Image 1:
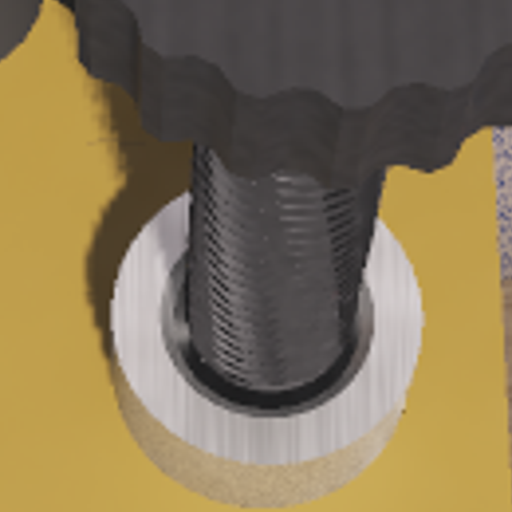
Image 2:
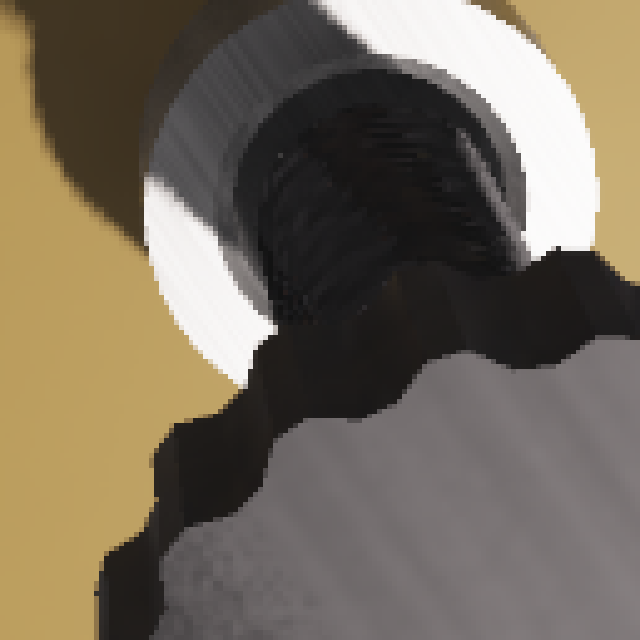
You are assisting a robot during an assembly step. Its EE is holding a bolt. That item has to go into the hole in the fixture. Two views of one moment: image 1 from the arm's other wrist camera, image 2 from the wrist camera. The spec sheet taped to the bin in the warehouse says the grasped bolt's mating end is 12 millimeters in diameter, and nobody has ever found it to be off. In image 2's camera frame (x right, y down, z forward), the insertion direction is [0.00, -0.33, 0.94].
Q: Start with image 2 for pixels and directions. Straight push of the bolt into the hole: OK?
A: Yes. It's lined up and straight, so slide it straight in.
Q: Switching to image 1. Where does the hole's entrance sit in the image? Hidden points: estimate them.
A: (267, 315)
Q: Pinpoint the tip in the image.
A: (268, 314)
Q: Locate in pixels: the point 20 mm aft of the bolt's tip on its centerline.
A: (283, 205)
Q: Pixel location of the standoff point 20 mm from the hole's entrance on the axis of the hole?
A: (282, 207)
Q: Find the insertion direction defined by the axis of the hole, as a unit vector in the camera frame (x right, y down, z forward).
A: [0.00, 0.38, 0.92]
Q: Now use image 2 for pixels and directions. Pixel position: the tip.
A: (377, 219)
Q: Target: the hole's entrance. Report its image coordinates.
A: (370, 207)
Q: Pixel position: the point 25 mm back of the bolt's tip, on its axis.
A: (429, 375)
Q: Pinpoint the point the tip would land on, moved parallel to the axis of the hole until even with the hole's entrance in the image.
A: (375, 213)
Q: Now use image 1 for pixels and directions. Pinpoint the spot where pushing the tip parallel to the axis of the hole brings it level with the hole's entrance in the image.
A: (267, 320)
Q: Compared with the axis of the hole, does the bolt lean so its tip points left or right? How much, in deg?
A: 0°
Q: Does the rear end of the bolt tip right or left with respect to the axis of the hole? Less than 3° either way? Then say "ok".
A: ok
